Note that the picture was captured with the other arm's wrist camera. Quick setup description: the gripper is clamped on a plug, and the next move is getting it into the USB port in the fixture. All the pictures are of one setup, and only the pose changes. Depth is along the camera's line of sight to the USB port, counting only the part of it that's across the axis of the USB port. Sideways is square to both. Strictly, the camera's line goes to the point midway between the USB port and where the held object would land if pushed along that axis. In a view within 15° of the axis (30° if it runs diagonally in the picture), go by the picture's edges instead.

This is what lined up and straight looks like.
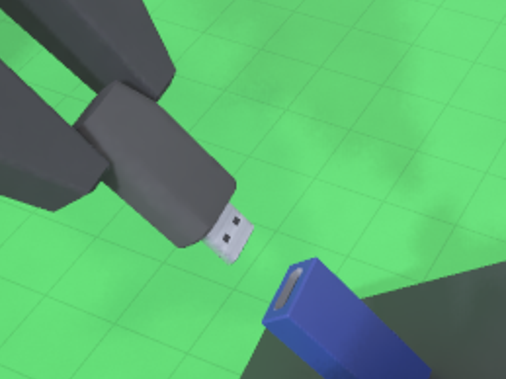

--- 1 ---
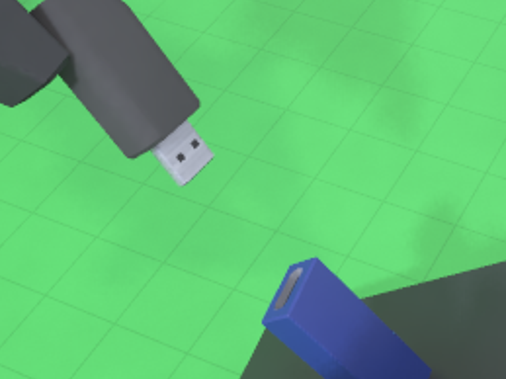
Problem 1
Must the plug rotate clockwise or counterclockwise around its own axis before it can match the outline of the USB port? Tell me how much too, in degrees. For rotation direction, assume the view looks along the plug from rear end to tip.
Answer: 0 degrees

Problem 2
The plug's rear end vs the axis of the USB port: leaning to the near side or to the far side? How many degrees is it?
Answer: 6 degrees to the far side

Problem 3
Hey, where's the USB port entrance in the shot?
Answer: (288, 288)

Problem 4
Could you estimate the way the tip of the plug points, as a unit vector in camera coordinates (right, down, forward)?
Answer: [0.53, 0.73, 0.44]

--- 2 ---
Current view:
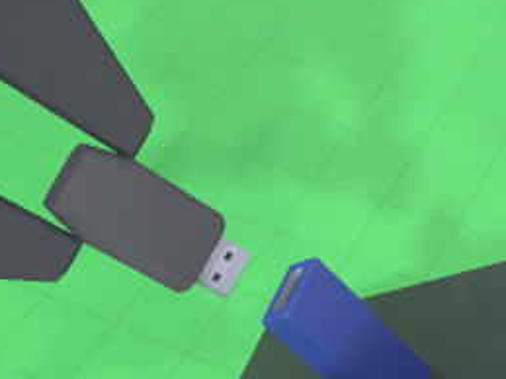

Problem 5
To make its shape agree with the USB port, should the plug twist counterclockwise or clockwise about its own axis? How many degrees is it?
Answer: 26 degrees counterclockwise

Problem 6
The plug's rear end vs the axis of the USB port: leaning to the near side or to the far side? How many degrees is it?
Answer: 5 degrees to the near side

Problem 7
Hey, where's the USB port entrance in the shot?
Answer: (288, 288)

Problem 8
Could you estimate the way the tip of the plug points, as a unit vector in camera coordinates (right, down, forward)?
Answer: [0.67, 0.42, 0.62]

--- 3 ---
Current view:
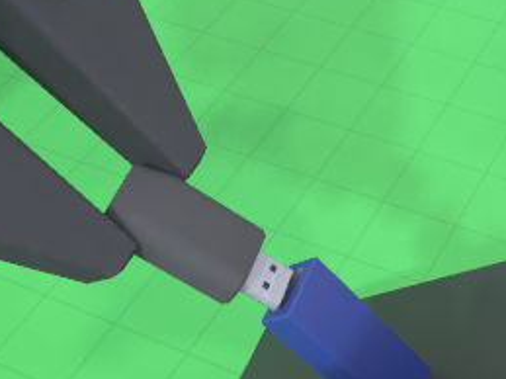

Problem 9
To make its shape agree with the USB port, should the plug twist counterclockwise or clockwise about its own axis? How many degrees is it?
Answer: 5 degrees clockwise

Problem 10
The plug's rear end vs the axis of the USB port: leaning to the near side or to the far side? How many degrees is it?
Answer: 12 degrees to the far side

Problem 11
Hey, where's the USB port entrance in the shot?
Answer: (288, 288)

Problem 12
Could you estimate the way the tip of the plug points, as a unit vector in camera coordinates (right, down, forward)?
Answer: [0.80, 0.48, 0.36]

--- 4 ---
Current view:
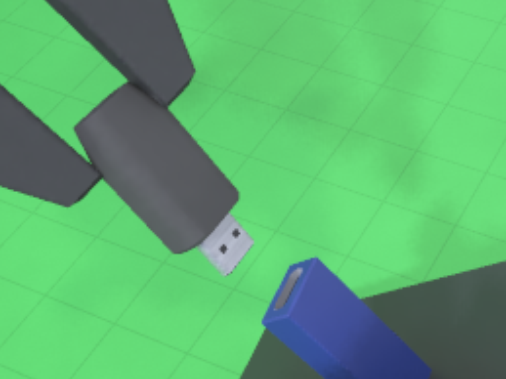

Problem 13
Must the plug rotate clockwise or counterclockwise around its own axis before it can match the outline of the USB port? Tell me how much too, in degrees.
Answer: 1 degree counterclockwise

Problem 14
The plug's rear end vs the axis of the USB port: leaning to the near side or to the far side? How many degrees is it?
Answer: 5 degrees to the far side

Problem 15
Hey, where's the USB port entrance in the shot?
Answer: (288, 288)

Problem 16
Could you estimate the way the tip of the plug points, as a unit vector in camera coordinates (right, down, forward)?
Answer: [0.56, 0.69, 0.46]

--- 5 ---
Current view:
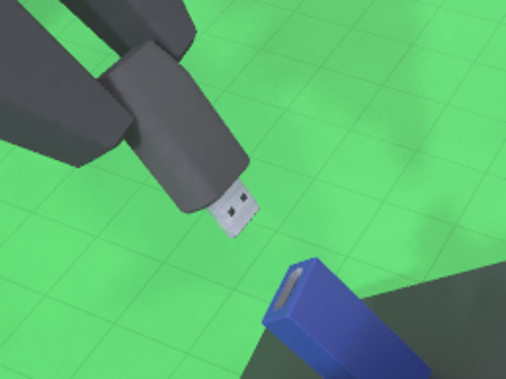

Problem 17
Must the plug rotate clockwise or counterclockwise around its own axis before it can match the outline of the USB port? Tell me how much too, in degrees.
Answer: 0 degrees

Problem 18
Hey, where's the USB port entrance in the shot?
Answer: (288, 288)

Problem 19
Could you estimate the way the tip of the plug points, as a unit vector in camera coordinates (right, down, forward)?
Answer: [0.49, 0.71, 0.50]

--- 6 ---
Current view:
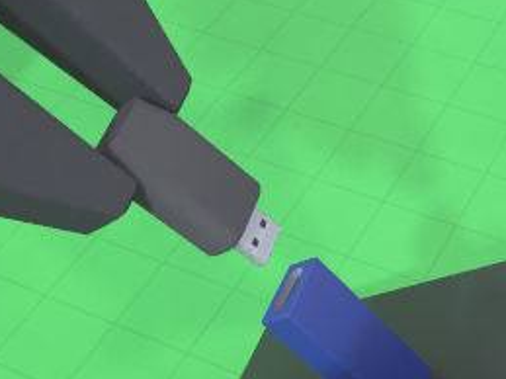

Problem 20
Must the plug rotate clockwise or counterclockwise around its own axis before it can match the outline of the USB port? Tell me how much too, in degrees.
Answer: 1 degree counterclockwise

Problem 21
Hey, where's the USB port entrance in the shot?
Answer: (288, 288)

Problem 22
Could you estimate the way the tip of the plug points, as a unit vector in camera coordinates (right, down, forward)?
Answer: [0.64, 0.51, 0.58]
